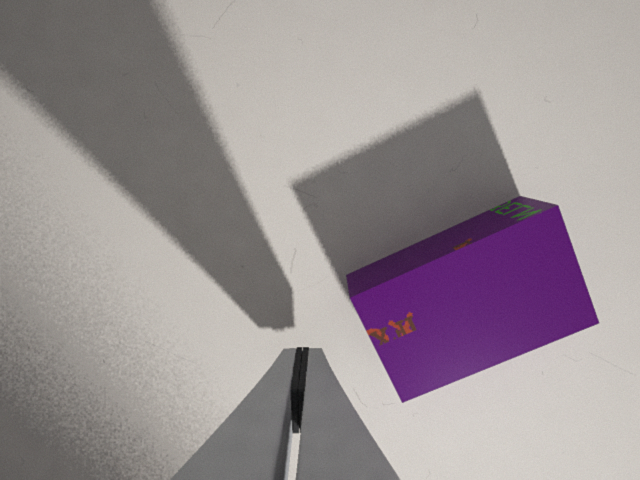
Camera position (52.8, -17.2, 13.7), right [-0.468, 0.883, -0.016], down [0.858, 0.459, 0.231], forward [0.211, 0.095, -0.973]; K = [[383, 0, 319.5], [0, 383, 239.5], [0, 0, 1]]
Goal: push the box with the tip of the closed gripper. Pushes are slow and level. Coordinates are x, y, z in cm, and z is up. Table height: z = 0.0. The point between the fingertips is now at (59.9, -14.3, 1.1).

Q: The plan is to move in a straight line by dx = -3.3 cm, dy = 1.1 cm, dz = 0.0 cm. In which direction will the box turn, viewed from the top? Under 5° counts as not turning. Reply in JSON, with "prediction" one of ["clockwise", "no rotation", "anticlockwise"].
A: {"prediction": "clockwise"}

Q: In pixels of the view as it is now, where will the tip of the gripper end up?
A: (375, 303)
